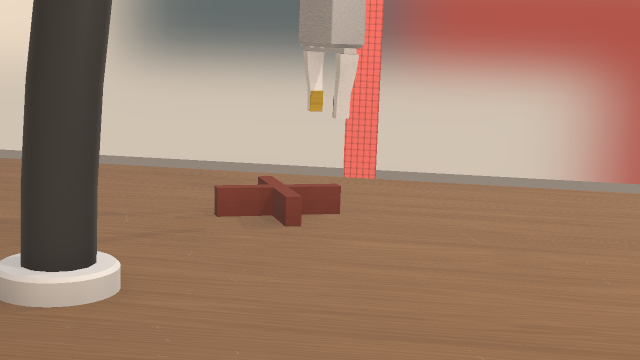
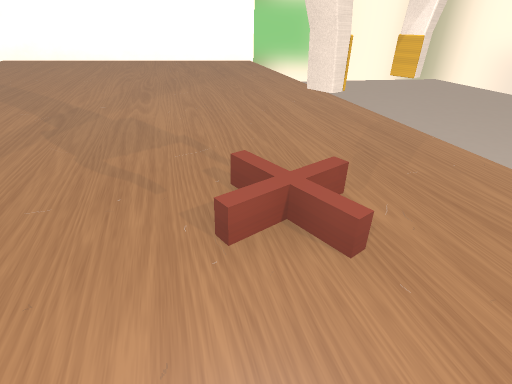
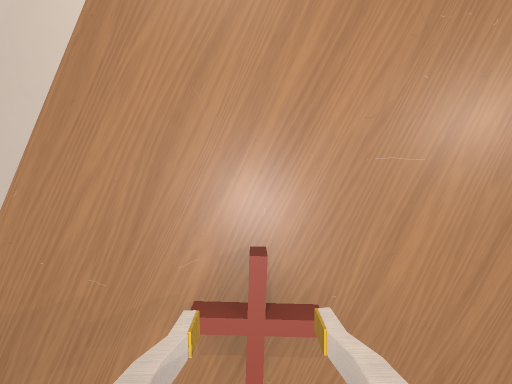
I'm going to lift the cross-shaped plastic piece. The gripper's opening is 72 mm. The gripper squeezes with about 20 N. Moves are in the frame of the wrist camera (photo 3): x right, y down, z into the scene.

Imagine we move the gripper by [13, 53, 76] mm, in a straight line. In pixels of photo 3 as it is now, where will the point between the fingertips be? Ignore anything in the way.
[271, 339]

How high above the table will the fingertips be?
37 mm

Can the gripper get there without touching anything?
Yes

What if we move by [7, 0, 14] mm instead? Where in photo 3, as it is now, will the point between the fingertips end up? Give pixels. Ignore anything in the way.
[267, 310]

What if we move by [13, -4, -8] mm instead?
[279, 320]
